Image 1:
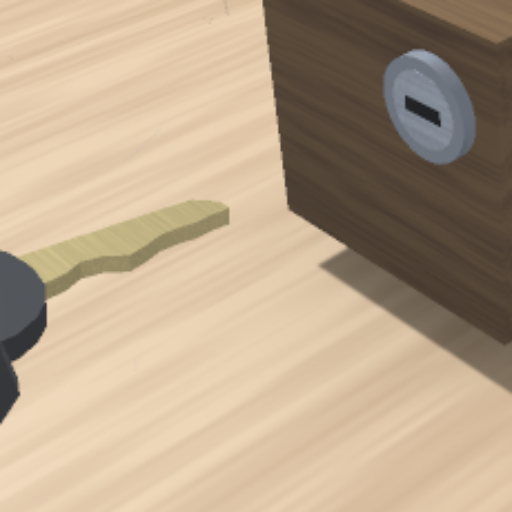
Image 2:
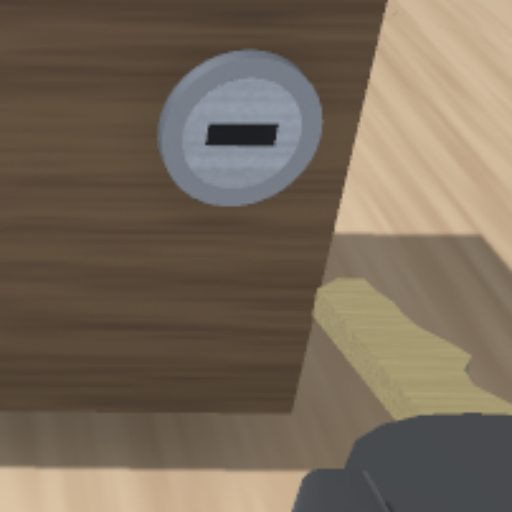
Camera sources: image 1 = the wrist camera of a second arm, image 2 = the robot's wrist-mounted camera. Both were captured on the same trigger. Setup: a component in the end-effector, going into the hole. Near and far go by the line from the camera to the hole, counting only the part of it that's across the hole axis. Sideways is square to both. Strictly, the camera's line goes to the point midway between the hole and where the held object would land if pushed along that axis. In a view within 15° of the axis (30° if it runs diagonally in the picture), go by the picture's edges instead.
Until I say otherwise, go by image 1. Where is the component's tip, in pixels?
(224, 212)
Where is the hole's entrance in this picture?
(422, 110)
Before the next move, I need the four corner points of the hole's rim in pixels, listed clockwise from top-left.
(404, 94), (440, 112), (440, 127), (405, 109)
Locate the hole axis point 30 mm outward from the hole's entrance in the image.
(273, 189)
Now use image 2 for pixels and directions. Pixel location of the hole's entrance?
(241, 134)
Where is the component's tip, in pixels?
(348, 291)
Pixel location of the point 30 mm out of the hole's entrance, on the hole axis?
(313, 253)
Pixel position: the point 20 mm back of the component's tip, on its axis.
(428, 380)
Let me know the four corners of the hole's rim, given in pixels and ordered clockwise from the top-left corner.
(208, 123), (278, 123), (274, 146), (205, 145)
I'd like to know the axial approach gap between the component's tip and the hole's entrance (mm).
39
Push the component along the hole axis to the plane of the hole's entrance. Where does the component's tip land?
(247, 128)
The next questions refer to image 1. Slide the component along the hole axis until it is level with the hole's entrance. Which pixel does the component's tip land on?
(424, 107)
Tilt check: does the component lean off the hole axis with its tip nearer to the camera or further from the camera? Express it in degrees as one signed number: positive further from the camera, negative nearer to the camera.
5
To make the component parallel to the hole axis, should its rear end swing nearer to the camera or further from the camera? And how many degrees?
5° further
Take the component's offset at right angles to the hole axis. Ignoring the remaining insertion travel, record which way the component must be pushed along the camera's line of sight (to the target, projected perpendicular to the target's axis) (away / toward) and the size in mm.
Away, 1 mm
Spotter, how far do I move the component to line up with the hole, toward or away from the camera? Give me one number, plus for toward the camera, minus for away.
-1 mm
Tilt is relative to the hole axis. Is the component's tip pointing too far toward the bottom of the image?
Yes
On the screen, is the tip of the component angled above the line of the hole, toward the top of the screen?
No
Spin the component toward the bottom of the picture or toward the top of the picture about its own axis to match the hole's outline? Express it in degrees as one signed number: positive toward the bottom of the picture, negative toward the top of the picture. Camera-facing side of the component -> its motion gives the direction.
0
